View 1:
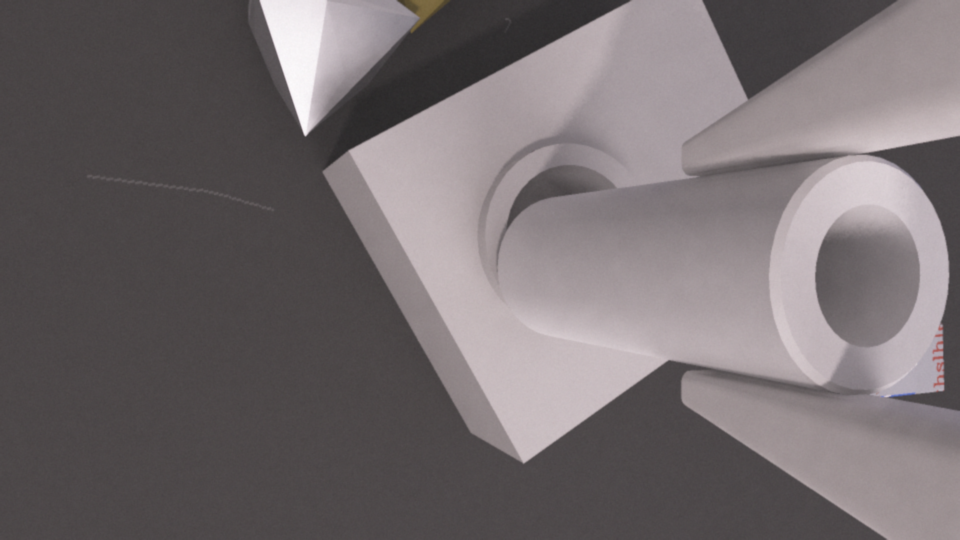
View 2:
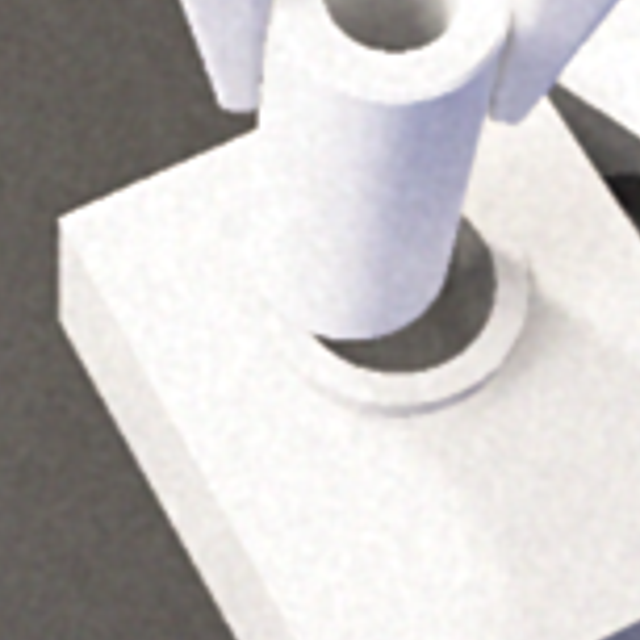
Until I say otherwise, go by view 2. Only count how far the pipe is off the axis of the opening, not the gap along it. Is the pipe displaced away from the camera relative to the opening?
Yes
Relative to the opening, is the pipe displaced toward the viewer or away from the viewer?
Away from the viewer
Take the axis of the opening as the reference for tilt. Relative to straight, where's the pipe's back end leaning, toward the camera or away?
It's leaning toward the camera.
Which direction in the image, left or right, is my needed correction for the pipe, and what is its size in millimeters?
Right, 7 mm
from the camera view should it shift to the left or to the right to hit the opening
to the right
